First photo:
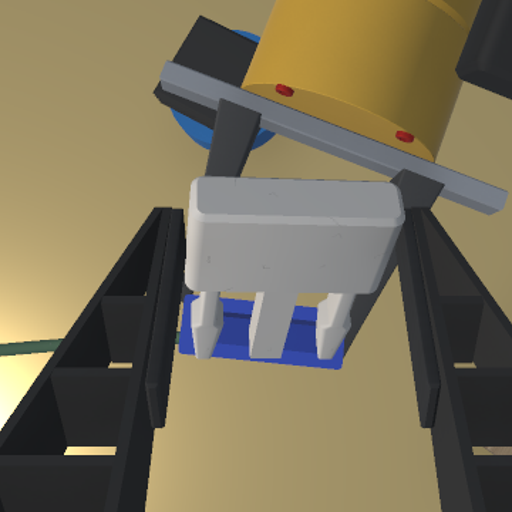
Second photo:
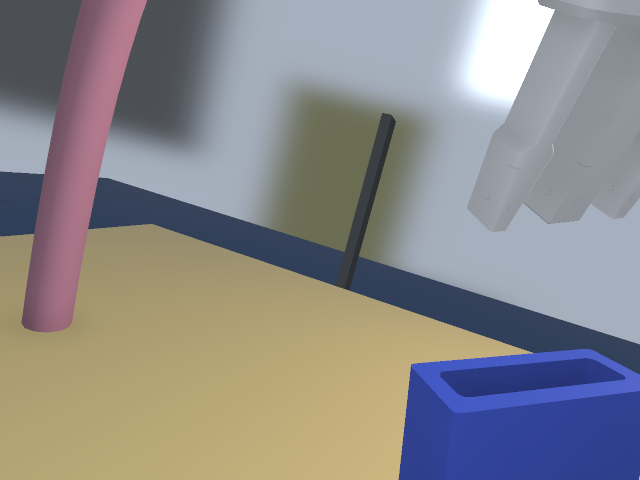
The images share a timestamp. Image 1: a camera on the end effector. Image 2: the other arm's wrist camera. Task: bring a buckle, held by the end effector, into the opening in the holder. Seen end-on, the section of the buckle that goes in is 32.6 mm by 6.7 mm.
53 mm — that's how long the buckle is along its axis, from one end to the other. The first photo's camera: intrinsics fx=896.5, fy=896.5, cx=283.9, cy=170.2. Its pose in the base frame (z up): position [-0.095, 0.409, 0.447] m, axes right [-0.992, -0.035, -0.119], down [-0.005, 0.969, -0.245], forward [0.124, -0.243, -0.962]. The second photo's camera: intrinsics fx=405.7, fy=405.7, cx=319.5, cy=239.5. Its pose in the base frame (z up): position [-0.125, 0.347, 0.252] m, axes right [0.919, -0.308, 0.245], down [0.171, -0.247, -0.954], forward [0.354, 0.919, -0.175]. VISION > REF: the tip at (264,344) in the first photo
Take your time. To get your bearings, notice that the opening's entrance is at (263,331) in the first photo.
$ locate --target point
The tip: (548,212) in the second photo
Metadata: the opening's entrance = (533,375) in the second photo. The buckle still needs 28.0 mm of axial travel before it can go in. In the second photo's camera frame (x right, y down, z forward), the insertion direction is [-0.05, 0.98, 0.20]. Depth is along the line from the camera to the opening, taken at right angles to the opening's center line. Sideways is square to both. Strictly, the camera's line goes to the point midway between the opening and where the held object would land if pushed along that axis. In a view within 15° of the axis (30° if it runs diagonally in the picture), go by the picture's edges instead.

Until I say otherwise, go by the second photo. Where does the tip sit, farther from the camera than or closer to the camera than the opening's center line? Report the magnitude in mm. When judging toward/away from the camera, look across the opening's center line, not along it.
3.0 mm farther

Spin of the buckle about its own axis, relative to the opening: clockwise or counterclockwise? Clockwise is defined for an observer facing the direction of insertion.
Counterclockwise

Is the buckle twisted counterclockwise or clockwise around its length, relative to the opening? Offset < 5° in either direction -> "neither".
Counterclockwise

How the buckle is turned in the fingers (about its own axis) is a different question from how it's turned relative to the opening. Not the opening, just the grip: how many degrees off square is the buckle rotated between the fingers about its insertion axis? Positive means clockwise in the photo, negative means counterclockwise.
-4°

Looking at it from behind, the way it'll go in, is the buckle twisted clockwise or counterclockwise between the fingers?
counterclockwise

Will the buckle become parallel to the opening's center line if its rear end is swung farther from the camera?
Yes
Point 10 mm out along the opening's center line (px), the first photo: (265,330)
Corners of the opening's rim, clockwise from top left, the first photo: (196,308), (332,323), (329,354), (193,340)
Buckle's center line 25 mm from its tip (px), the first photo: (278,283)
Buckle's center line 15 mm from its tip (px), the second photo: (598,128)
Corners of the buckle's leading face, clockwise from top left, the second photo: (465,206), (594,196), (625,217), (490,232)
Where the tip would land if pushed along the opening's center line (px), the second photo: (522,365)
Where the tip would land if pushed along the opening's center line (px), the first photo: (258,346)

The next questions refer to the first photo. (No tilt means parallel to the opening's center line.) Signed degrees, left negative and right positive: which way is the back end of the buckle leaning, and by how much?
+4°
